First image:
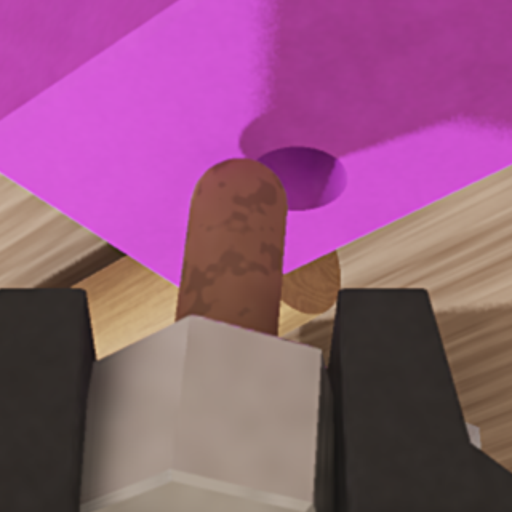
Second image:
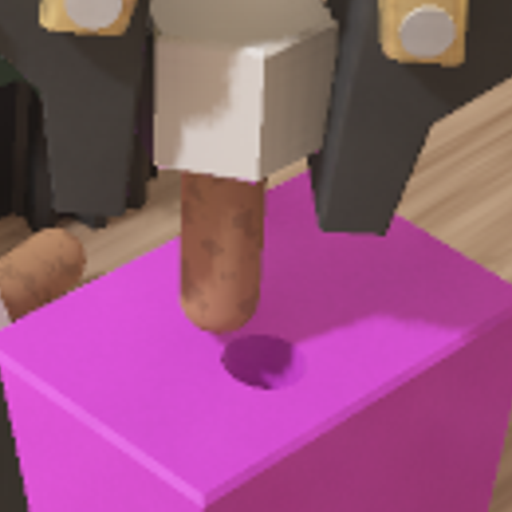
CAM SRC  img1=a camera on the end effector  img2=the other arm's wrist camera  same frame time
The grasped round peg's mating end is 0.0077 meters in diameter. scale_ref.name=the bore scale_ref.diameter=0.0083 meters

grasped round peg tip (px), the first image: [242, 171]
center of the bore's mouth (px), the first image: [297, 179]
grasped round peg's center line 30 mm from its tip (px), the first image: [208, 499]
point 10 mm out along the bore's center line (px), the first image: [295, 280]
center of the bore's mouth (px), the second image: [264, 361]
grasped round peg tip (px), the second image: [217, 326]
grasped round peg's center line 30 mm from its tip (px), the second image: [231, 40]
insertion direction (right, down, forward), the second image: [-0.12, 0.72, 0.68]
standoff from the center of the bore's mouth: 1.7 mm
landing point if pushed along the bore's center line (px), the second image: [215, 340]
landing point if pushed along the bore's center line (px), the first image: [243, 154]
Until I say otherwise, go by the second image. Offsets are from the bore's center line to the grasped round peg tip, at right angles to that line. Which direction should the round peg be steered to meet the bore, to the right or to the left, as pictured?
It should be steered to the right.
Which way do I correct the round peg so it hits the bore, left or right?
right
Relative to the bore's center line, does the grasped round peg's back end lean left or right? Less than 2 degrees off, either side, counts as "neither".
left
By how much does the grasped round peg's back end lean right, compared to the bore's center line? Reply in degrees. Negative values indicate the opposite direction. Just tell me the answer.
-3.3
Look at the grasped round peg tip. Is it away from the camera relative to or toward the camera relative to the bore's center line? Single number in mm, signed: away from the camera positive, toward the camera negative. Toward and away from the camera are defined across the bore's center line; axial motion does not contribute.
+2.2
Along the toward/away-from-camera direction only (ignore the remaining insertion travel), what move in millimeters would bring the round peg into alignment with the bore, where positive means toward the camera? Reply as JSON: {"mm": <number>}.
{"mm": 2.2}
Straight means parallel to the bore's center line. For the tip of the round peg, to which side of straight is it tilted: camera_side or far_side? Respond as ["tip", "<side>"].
["tip", "camera_side"]
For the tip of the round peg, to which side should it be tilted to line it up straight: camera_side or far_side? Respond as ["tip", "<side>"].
["tip", "far_side"]
